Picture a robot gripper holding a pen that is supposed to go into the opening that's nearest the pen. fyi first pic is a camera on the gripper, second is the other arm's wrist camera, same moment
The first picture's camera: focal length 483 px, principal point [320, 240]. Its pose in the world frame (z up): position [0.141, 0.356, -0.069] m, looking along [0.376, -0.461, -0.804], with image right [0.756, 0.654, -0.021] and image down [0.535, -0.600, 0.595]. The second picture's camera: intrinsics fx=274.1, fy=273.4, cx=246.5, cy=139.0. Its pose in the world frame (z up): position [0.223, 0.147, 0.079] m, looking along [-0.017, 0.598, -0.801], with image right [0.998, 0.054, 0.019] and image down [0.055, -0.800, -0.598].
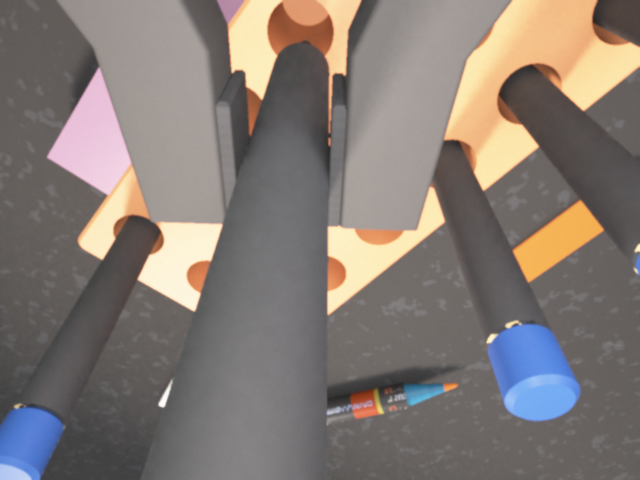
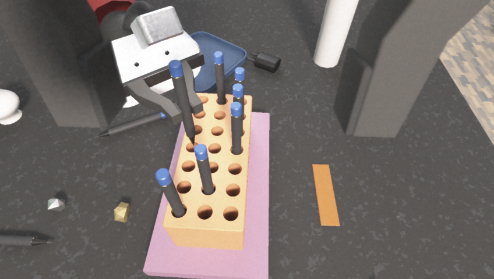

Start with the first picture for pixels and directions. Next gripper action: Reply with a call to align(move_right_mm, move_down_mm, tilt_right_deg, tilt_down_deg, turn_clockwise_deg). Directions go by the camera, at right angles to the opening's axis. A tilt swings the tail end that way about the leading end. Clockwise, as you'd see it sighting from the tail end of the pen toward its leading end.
align(-1.5, -1.2, 0, 0, 0)
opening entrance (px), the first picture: [300, 32]
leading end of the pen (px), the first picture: [306, 42]
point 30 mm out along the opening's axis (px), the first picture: [291, 73]
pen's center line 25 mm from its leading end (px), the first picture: [300, 77]
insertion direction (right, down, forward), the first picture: [0.02, -0.59, 0.80]
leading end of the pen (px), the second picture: [193, 145]
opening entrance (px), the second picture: [192, 147]
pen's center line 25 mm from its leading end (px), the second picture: [190, 132]
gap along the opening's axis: 3.6 mm
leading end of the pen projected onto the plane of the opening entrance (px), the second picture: [194, 147]
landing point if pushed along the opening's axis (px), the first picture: [306, 37]

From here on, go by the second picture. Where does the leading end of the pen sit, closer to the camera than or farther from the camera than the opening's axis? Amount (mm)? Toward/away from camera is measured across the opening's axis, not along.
0.6 mm closer

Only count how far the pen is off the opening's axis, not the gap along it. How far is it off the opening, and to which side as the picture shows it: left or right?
1.8 mm to the right

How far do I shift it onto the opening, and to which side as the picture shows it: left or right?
1.8 mm to the left
